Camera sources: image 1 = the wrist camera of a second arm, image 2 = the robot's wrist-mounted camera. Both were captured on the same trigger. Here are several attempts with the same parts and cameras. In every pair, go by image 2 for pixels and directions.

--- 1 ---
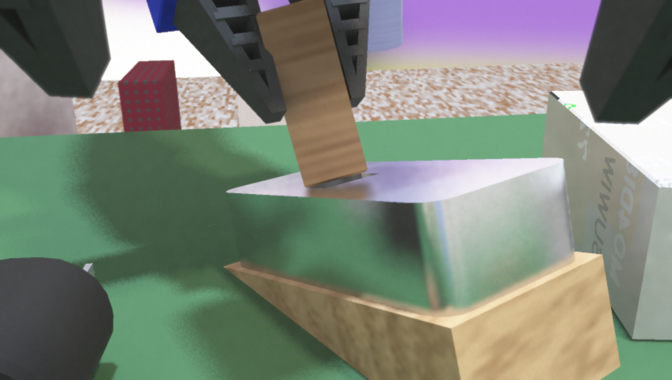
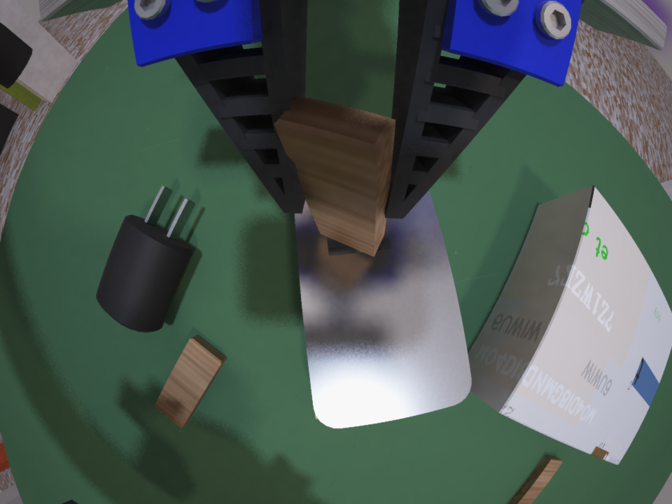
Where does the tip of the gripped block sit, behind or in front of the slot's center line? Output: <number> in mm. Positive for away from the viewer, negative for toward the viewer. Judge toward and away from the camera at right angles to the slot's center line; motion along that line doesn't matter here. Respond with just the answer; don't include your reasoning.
0.4
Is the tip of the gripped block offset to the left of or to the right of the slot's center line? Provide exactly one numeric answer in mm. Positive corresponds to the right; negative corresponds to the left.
-1.8
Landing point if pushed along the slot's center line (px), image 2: (351, 236)
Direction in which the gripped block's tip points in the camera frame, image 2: [0.11, 0.33, 0.94]

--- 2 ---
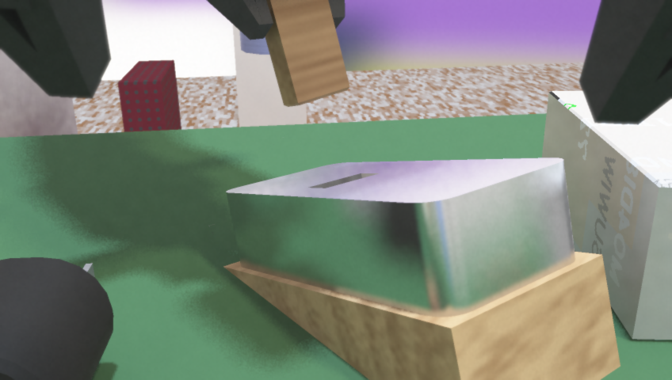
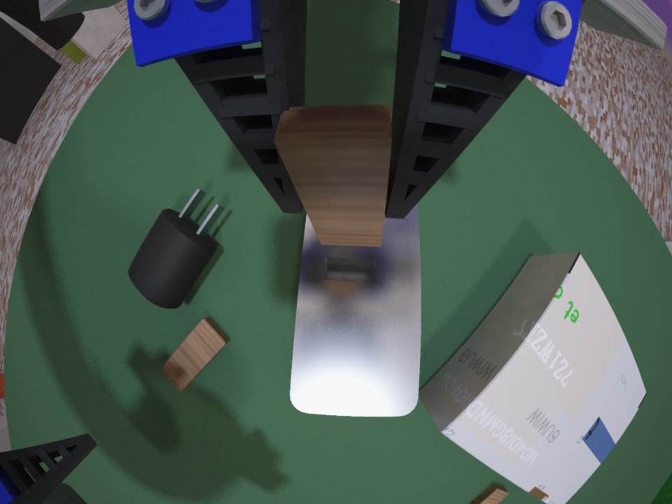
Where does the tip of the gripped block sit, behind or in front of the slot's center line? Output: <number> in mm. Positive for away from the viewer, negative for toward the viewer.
3.9
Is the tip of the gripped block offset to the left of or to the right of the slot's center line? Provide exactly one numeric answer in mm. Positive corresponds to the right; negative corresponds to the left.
-1.2
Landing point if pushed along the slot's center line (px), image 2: (348, 258)
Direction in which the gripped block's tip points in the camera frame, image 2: [0.10, 0.33, 0.94]
